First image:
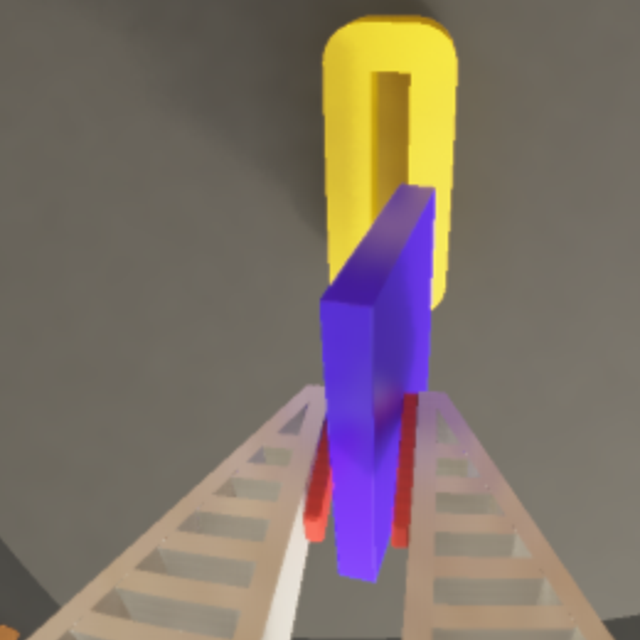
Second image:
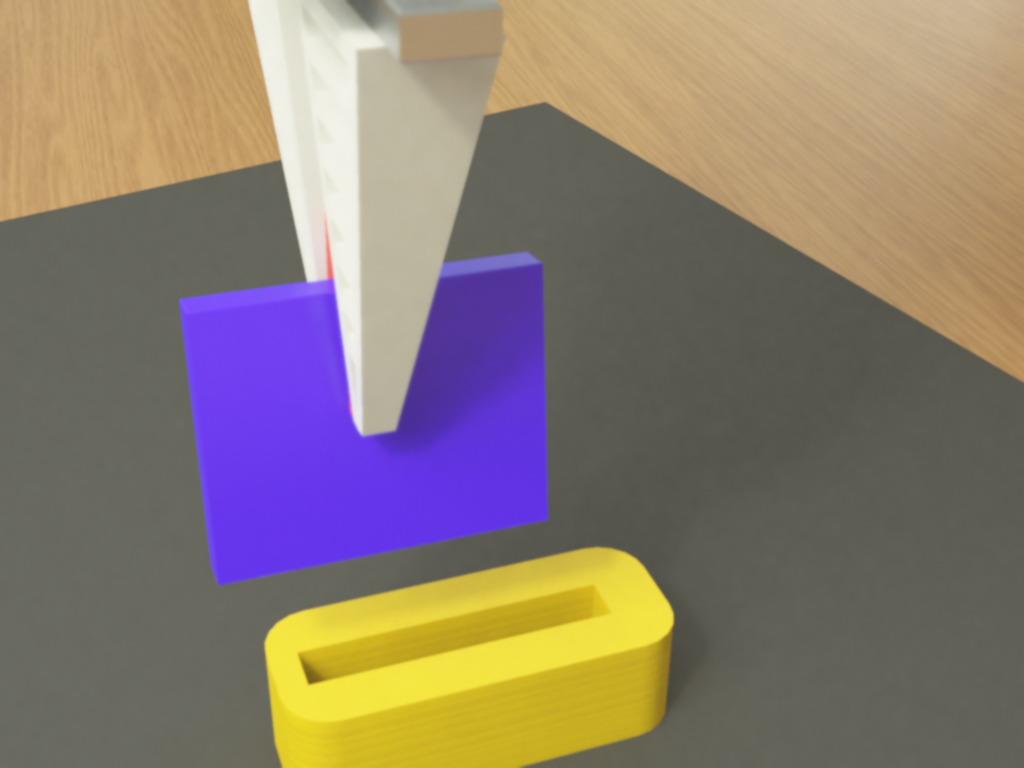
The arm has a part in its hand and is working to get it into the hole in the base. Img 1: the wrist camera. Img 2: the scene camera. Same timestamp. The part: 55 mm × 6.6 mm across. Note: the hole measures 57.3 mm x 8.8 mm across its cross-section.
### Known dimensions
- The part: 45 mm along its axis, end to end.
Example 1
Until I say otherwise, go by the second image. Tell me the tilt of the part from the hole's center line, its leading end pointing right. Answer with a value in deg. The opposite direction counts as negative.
1
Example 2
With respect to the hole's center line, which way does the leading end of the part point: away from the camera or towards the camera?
towards
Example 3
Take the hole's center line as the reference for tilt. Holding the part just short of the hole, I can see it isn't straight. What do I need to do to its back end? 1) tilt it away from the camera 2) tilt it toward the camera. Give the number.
2
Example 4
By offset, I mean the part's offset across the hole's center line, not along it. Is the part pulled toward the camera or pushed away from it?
pulled
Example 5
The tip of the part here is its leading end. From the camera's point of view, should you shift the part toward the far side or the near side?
The far side
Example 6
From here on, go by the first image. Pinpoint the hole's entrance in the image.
(389, 192)
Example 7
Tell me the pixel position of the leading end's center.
(415, 314)
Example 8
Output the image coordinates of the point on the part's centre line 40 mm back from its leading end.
(361, 446)
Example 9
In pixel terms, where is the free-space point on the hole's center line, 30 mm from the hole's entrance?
(378, 246)
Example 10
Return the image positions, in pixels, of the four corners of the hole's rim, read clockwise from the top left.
(370, 71), (410, 72), (405, 298), (371, 296)
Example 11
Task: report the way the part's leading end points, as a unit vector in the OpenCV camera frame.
[0.25, -0.48, 0.84]
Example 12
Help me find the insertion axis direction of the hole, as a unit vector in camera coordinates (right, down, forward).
[0.09, -0.52, 0.85]
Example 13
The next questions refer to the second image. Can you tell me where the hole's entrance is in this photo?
(457, 632)
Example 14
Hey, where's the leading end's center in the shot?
(383, 542)
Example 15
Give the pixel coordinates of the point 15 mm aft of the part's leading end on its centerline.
(378, 460)
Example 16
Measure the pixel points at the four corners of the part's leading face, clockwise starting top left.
(211, 566), (533, 503), (547, 520), (218, 586)
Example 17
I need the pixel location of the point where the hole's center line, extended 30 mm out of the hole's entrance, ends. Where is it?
(455, 499)
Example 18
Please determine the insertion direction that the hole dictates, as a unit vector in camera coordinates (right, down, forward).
[-0.01, 0.85, 0.53]
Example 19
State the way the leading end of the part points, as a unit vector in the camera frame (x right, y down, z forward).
[0.03, 0.92, 0.39]
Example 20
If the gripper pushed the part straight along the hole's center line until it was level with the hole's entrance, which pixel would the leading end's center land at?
(389, 679)
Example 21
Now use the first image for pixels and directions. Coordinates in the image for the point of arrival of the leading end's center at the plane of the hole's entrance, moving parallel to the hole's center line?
(419, 249)
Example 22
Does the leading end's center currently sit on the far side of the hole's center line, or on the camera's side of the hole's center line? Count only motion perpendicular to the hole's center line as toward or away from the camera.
far side
